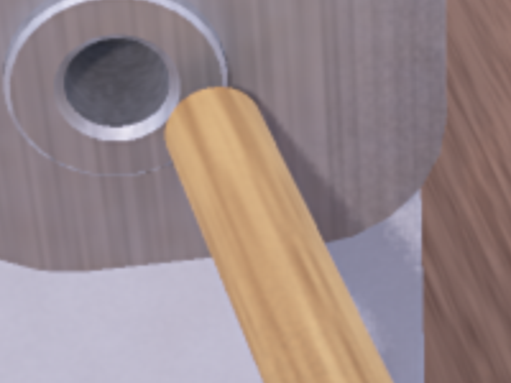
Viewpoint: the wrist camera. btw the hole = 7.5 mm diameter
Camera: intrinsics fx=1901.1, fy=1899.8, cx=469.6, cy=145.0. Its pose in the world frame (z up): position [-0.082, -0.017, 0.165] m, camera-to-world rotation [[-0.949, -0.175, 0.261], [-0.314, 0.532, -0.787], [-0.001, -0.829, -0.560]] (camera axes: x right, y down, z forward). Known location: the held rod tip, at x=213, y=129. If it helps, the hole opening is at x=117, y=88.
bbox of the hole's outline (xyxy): [63, 43, 170, 132]
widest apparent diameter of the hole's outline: 107 px
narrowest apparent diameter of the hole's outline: 89 px
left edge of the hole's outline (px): x=64, y=93
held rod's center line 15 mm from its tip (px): x=267, y=249
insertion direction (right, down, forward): [-0.18, -0.55, 0.81]
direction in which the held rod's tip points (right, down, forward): [-0.34, -0.53, 0.78]
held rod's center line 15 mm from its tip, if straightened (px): x=230, y=255
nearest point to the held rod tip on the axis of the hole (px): x=118, y=109
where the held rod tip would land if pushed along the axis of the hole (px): x=210, y=108
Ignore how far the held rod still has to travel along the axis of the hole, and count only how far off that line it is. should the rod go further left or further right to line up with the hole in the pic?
further left
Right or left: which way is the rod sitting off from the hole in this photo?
right
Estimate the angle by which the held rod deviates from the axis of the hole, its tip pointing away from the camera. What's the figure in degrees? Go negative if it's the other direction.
0.0
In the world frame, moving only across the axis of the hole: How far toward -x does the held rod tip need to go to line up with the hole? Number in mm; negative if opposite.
-5.6
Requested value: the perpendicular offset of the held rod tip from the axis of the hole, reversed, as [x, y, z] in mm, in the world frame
[5.6, 3.1, 2.4]
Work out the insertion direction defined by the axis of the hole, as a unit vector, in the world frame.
[0.48, -0.88, 0.00]
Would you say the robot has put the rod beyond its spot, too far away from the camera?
Yes
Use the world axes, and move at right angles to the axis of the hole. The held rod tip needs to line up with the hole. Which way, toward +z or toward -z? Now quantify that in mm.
2.4 mm +z
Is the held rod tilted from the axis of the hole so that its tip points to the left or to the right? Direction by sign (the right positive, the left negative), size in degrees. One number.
-9.3
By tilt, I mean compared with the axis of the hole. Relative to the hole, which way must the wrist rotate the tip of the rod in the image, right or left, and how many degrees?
Right, 9.3 degrees
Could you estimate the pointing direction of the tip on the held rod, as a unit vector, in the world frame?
[0.62, -0.79, 0.00]
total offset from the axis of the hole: 6.8 mm
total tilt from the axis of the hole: 9.3 degrees
